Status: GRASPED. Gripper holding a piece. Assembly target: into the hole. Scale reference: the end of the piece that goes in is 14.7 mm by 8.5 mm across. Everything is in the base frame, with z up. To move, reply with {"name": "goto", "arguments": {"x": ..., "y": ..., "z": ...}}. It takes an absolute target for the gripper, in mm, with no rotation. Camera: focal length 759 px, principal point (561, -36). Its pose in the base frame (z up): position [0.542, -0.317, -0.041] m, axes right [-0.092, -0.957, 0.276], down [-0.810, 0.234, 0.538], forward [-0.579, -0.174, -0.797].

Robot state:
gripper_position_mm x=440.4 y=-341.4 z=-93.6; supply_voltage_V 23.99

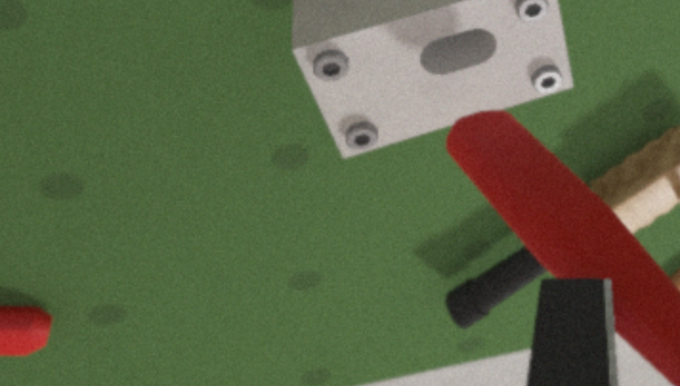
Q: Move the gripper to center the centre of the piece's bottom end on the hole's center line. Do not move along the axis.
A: {"name": "goto", "arguments": {"x": 451.4, "y": -342.4, "z": -93.6}}
